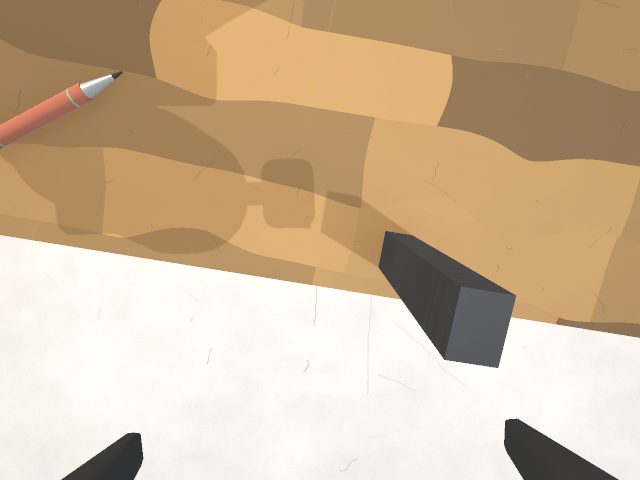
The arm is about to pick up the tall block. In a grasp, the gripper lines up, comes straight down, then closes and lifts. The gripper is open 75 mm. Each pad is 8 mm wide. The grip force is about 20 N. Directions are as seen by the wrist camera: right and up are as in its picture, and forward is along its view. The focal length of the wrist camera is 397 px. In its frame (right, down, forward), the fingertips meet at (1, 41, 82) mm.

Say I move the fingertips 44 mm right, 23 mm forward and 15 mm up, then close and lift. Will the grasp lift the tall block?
No.
